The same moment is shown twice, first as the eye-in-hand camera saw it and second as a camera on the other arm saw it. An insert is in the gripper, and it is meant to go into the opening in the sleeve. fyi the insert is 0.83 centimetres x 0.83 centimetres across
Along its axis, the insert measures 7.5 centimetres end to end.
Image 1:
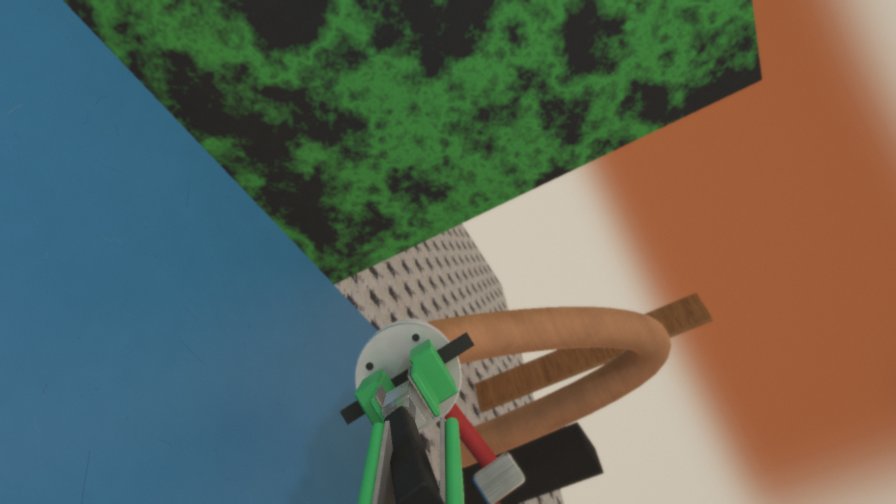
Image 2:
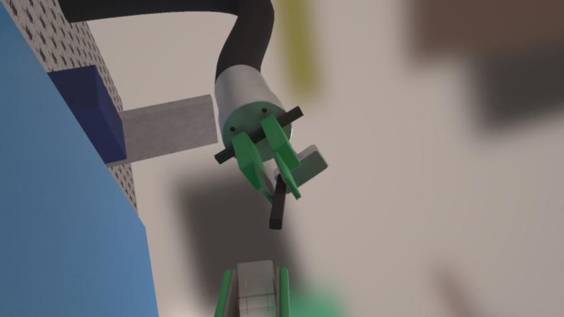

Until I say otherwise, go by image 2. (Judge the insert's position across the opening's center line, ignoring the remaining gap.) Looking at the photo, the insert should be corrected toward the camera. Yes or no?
Yes
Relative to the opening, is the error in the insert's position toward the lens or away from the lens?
Away from the lens
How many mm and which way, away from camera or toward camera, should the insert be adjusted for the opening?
21 mm toward the camera.
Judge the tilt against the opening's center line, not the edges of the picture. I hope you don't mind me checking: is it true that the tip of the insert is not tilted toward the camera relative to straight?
No
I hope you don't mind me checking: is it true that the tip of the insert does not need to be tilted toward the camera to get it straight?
Yes
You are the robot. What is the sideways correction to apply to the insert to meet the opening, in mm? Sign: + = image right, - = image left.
-14 mm
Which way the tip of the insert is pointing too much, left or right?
It points too much to the left.
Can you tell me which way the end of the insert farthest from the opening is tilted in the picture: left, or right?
Right
